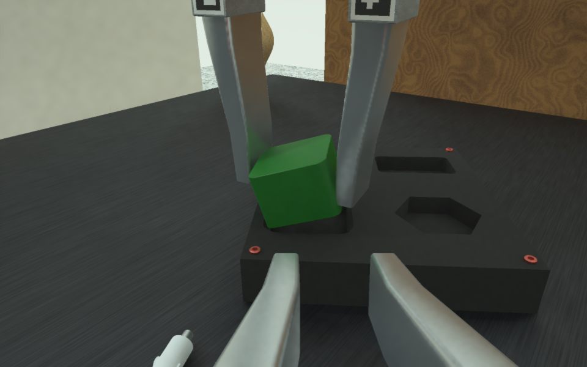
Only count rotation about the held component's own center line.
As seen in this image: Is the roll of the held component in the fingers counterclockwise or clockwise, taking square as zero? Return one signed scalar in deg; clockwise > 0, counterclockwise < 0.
-20
